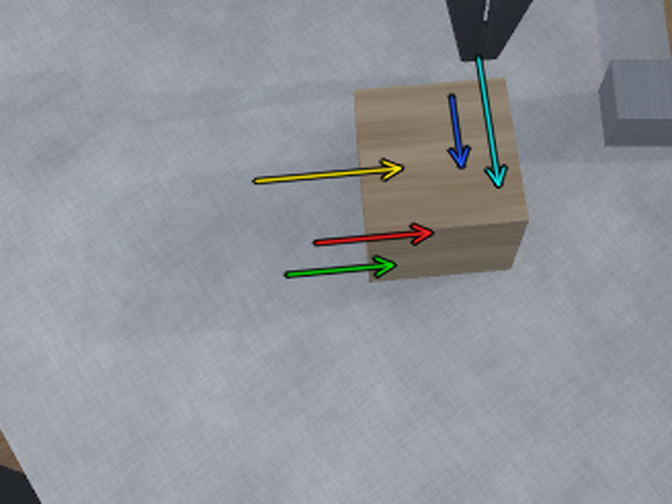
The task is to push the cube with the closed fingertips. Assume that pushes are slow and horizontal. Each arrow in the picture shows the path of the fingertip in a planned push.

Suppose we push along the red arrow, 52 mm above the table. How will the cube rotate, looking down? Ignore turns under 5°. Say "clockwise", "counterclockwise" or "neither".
counterclockwise
